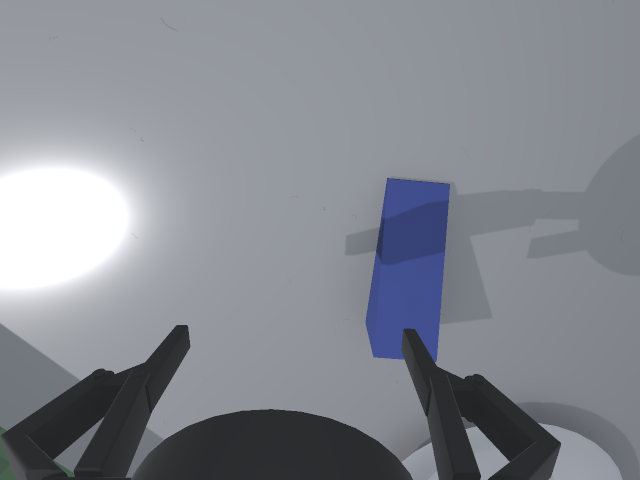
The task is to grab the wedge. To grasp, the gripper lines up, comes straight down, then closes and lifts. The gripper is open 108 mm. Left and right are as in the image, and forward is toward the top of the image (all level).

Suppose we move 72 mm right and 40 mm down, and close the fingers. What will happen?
The fingers miss it, and close on air.

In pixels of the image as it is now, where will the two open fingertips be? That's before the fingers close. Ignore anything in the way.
(329, 299) and (503, 302)

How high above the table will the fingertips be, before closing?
40 mm
